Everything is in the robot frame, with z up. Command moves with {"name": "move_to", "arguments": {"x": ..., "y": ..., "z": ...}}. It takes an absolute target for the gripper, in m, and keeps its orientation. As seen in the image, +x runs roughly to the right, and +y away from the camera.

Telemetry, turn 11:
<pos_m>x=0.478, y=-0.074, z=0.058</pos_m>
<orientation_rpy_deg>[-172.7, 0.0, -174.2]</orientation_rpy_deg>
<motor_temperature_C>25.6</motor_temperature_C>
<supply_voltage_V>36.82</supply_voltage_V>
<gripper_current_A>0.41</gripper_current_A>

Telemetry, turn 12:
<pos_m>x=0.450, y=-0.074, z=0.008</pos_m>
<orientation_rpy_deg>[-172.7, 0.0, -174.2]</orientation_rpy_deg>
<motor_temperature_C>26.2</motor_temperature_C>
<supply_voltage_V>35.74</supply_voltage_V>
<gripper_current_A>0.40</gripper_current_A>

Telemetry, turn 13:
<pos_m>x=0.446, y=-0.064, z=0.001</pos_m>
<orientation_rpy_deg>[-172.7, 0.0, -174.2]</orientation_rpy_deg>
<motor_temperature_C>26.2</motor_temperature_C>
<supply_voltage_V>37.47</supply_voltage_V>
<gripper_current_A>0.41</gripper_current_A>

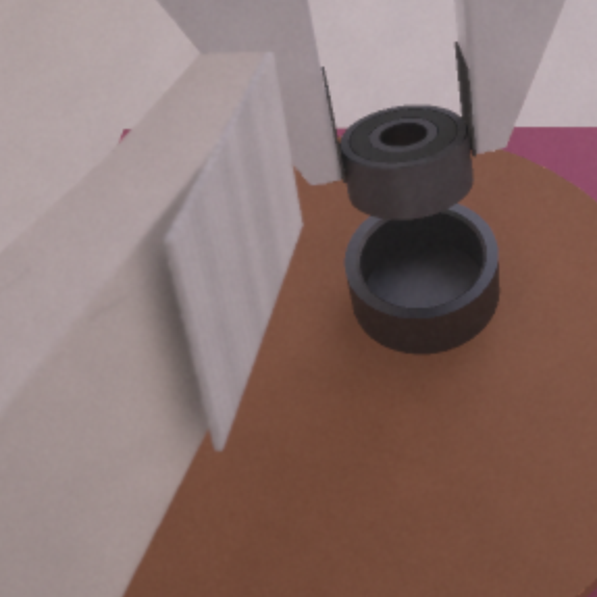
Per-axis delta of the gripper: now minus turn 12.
x=-0.004, y=0.010, z=-0.007

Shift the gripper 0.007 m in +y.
{"name": "move_to", "arguments": {"x": 0.446, "y": -0.057, "z": 0.001}}
